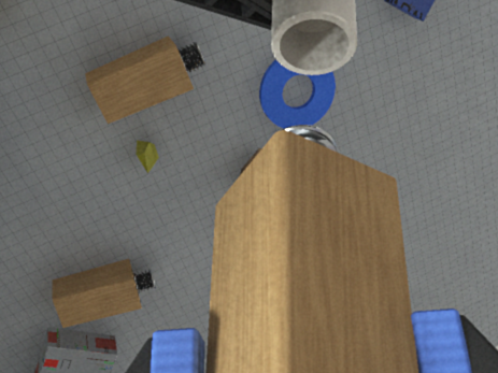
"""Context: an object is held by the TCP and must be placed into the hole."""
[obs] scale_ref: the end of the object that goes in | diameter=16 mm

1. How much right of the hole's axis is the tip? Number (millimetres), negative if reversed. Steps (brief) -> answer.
Tip at (302, 149), hole at (314, 46)
Gap along the axis ≈ 30.3 mm
Pushed straight in, it lands at (301, 46)
Its miss has a component of 12.2 px left
Scale that way ≈ 4.11 px/mm
Offset = 12.2 / 4.11 = 3.0 mm
=> -3.0

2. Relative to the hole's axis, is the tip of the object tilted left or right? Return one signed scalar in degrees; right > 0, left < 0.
-1

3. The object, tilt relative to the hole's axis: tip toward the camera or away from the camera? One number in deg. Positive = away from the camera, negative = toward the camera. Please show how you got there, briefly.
If it were straight, the object would be seen about 55° from end-on
It's seen about 46° from end-on
Its tail end leans 55 - 46 = 9° toward the camera, so its tip points away from the camera
=> 9

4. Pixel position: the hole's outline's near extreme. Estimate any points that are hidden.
(314, 19)

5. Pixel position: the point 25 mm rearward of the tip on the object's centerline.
(304, 241)

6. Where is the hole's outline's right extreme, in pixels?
(348, 45)

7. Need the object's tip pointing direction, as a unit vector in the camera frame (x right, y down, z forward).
[0.02, -0.81, 0.58]

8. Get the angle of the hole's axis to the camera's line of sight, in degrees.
45

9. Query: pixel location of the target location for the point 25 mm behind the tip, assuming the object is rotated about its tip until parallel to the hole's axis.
(302, 251)

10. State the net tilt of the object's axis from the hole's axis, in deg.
9
